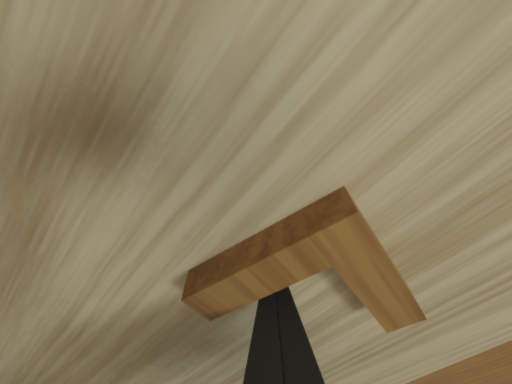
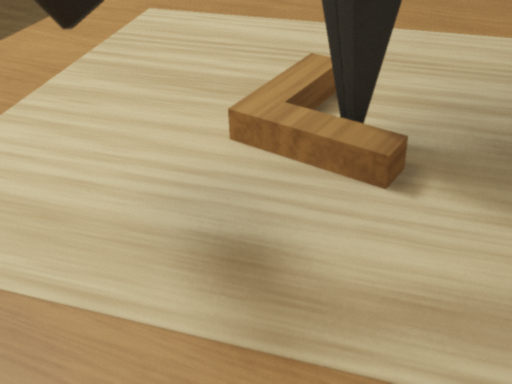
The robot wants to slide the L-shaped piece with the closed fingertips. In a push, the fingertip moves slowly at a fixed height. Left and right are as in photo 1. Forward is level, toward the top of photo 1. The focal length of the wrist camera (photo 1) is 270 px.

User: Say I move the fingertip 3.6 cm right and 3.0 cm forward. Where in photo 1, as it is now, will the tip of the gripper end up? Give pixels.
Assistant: [361, 240]

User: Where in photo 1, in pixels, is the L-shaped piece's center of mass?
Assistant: [316, 268]

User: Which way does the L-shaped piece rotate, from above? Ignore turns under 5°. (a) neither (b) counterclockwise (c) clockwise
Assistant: a
